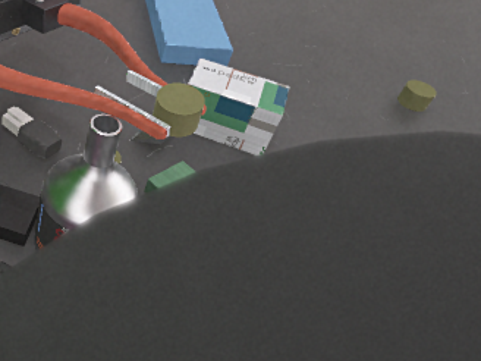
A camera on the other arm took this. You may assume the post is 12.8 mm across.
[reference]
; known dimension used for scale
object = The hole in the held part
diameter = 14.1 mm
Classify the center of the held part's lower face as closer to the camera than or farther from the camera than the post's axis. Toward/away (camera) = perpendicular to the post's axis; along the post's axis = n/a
Farther
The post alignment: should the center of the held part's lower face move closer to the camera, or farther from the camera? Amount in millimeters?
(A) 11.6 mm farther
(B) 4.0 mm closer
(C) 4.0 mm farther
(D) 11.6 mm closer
D
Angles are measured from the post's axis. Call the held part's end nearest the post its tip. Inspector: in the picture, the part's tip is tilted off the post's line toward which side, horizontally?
Right
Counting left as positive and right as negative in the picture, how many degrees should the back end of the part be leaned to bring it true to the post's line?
-4°
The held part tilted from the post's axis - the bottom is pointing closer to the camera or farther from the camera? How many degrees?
Farther, 5°
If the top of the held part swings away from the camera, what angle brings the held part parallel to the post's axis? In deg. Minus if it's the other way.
5
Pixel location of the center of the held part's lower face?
[174, 121]
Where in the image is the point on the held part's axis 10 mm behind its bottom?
[179, 102]
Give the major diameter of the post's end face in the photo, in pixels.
33 px
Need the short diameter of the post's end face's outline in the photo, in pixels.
21 px
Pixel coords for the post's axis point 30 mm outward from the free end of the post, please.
[121, 60]
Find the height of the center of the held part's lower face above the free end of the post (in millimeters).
1.1 mm
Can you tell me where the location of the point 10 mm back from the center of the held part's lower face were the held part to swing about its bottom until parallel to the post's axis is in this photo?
[181, 101]
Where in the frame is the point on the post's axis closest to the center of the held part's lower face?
[106, 122]
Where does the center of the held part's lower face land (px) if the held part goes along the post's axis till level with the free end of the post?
[174, 123]
